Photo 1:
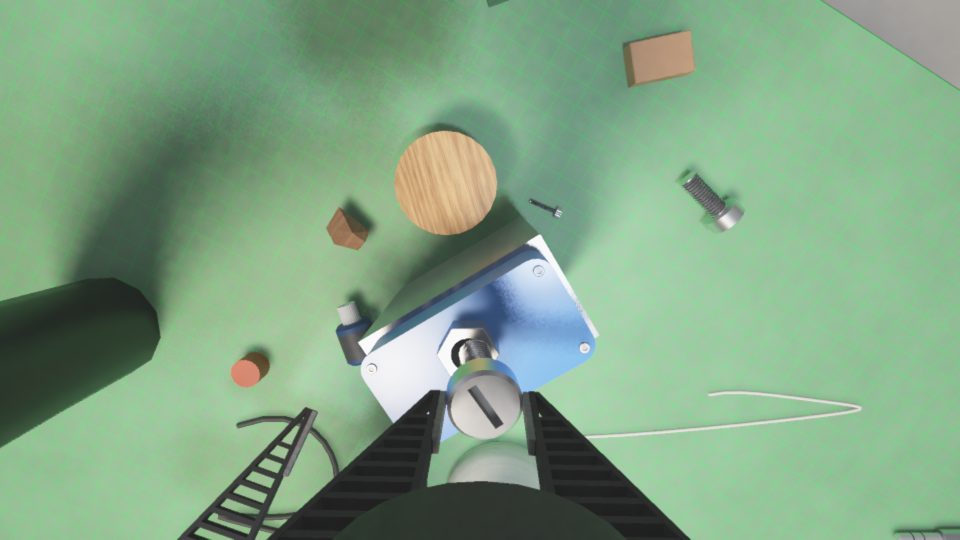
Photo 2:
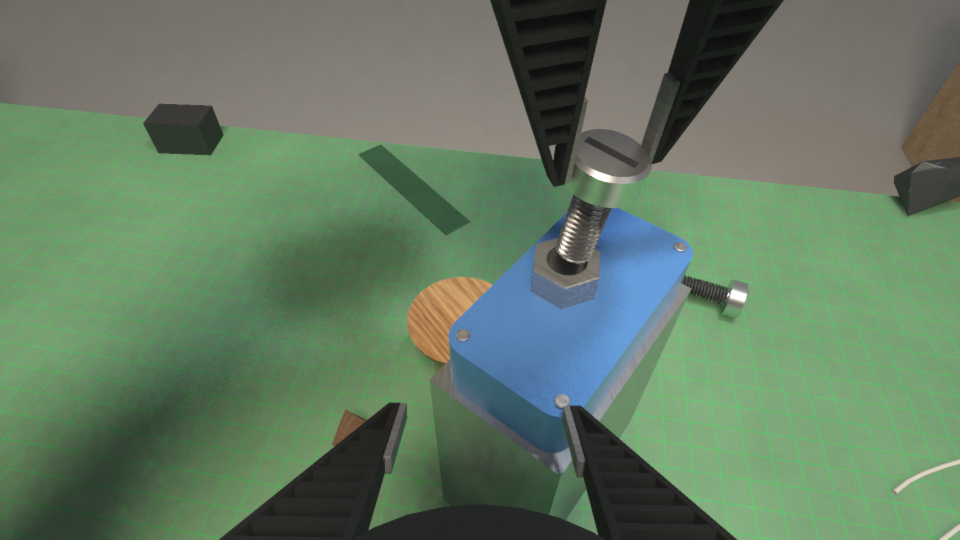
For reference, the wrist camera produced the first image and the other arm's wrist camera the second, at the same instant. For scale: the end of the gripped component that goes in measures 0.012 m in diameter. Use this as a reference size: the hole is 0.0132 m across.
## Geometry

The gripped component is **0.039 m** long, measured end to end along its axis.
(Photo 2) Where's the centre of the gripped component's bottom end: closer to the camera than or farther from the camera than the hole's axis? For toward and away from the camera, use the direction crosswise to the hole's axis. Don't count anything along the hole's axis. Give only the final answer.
Farther
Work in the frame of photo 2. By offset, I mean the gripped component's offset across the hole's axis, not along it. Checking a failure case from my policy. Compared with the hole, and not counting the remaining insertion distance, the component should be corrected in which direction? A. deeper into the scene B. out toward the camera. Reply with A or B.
B
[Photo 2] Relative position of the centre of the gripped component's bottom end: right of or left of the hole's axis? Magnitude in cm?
0.15 cm right
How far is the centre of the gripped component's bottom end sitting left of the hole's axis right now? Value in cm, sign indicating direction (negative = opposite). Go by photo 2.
-0.15
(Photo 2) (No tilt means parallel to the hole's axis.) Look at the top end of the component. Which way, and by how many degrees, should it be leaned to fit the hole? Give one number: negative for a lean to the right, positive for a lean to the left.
+7°
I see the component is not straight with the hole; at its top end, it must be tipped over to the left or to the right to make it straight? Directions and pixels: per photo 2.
It must be tipped to the left.
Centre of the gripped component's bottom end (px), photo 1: x=475, y=353
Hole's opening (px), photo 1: x=467, y=354
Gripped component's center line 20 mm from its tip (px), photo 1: x=480, y=378
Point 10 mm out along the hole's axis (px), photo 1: x=466, y=364
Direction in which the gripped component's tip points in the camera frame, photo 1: [-0.09, -0.24, 0.97]
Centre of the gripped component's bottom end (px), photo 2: x=573, y=250
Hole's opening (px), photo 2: x=567, y=260
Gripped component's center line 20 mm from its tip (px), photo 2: x=591, y=204
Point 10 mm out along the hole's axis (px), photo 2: x=571, y=237
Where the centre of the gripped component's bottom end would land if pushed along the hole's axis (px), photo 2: x=572, y=254
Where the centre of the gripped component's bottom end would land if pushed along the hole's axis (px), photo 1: x=475, y=351
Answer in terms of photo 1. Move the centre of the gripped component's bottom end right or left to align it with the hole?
Left
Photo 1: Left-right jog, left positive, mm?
2.6 mm
